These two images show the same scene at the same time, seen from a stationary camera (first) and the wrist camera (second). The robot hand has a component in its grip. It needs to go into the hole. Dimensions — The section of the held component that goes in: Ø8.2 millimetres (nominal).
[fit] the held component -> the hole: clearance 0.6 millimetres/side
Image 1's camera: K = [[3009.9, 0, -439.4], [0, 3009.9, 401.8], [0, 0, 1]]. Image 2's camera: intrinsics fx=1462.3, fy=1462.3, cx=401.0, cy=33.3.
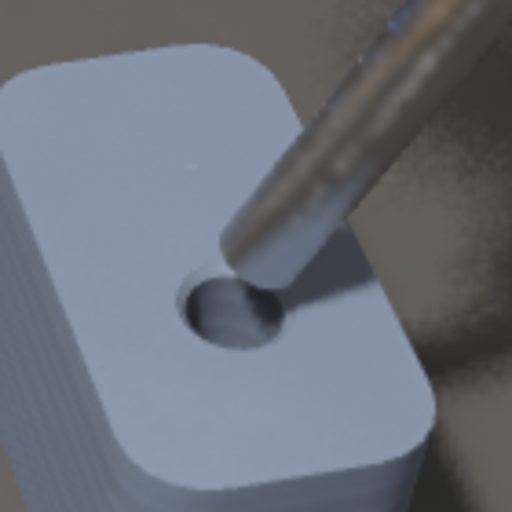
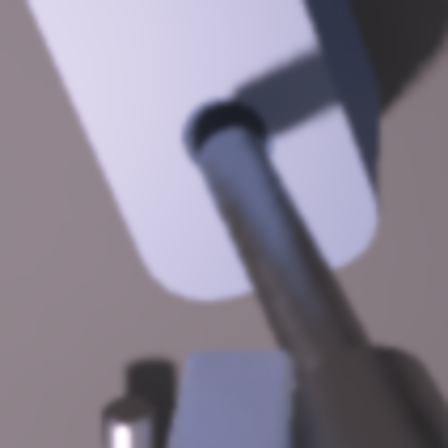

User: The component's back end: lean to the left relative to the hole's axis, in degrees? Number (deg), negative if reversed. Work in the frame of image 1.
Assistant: -20
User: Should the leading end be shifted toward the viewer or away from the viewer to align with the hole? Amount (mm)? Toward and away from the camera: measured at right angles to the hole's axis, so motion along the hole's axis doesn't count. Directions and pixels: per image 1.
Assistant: toward, 1 mm
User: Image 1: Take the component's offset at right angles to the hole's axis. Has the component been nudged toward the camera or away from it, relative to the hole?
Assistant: Away from it
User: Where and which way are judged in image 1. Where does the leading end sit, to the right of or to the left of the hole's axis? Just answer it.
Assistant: right
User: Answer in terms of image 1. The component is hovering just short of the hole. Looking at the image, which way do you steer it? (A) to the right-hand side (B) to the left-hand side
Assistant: B
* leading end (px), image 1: [255, 257]
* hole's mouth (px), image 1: [235, 305]
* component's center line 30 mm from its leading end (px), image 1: [421, 57]
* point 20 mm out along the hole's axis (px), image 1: [267, 159]
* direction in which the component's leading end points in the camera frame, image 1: [-0.30, 0.55, 0.78]
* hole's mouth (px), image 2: [228, 138]
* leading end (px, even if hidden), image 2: [230, 157]
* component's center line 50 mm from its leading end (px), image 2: [363, 422]
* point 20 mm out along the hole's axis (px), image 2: [208, 220]
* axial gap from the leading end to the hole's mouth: 6 mm
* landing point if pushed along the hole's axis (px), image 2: [236, 134]
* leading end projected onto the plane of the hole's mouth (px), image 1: [245, 301]
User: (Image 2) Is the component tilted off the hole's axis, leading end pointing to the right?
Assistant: no
